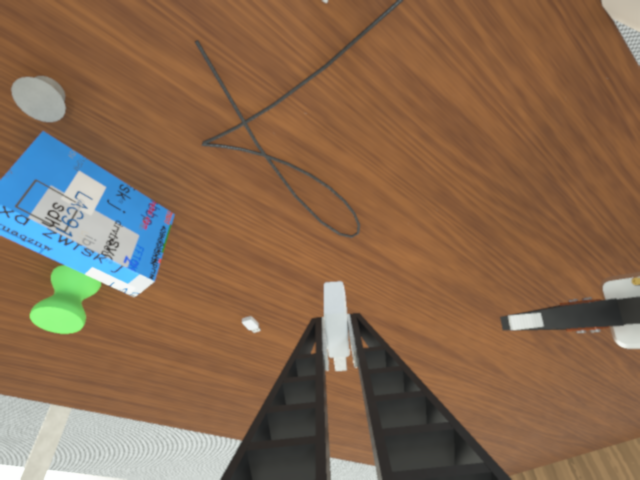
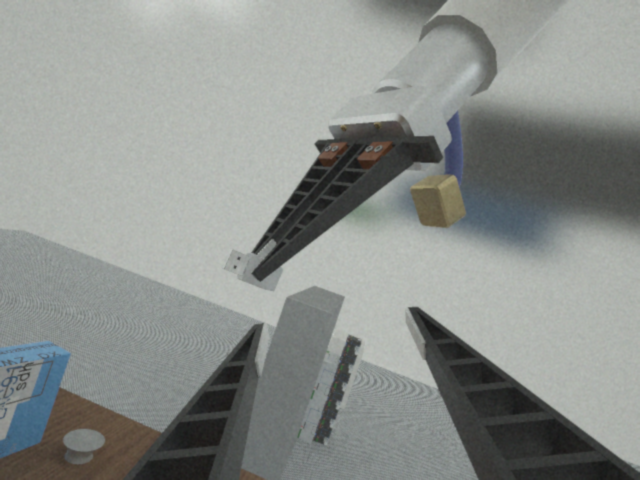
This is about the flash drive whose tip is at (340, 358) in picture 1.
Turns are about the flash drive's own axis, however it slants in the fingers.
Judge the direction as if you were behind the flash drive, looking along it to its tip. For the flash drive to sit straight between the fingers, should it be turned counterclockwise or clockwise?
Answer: Counterclockwise
